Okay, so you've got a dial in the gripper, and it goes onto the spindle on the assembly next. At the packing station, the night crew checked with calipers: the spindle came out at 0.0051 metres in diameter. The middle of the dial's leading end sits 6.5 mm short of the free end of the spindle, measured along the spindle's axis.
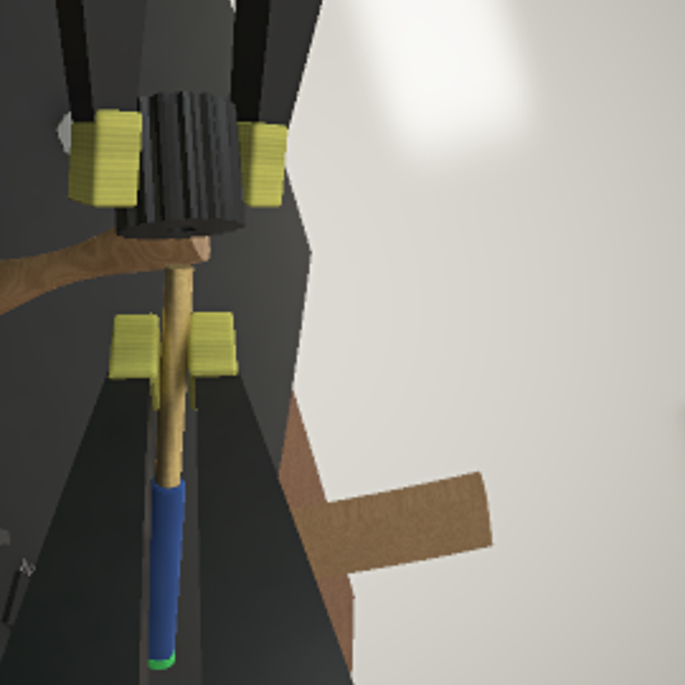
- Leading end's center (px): [181, 230]
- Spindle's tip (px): [179, 266]
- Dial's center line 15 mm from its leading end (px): [175, 149]
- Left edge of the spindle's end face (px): [165, 266]
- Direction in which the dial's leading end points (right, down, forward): [0.07, 1.00, -0.04]
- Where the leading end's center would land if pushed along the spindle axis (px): [178, 265]

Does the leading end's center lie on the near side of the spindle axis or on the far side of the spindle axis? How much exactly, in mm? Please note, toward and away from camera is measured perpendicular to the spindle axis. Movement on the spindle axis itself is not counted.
Unclear from this view: probably between 1.0 mm to the near side and 10.0 mm to the far side. A closer look or another angle would help.

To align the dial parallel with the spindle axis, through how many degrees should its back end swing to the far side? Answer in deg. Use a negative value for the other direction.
-16

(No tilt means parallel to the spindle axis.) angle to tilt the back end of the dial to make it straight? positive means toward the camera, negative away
+16°
